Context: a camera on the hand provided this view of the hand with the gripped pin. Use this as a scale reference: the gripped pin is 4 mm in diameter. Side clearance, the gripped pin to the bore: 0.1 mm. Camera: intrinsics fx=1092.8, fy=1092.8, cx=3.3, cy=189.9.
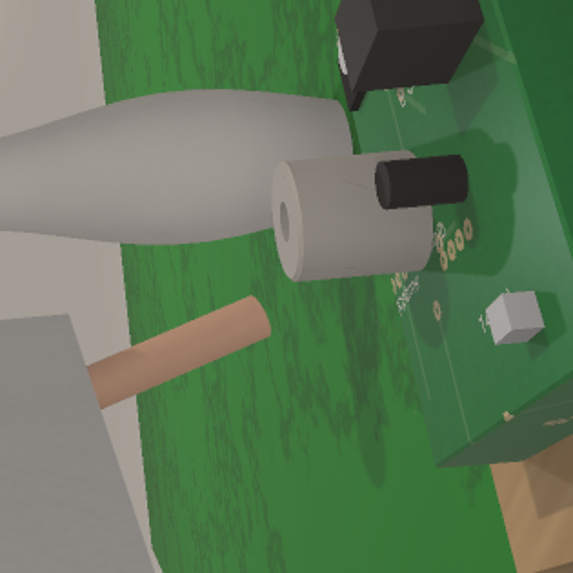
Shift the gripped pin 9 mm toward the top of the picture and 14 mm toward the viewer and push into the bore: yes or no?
No. That move goes the wrong way. Swing the gripped pin's back end 17° toward the top of the picture and 9° away from the viewer, pivoting on its tip. Shift the gripped pin 9 mm toward the top of the picture and 14 mm away from the viewer. Then slide it straight in.
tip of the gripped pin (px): [259, 316]
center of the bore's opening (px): [284, 221]
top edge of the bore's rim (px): [282, 201]
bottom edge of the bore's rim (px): [286, 242]
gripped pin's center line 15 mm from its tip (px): [111, 380]
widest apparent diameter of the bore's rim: 40 px
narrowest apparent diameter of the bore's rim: 9 px
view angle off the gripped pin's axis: 73°
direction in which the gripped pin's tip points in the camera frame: [0.92, -0.37, 0.13]
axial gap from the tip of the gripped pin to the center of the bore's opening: 6 mm
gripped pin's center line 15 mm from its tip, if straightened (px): [96, 330]
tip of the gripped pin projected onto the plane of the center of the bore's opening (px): [328, 309]
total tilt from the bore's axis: 19°
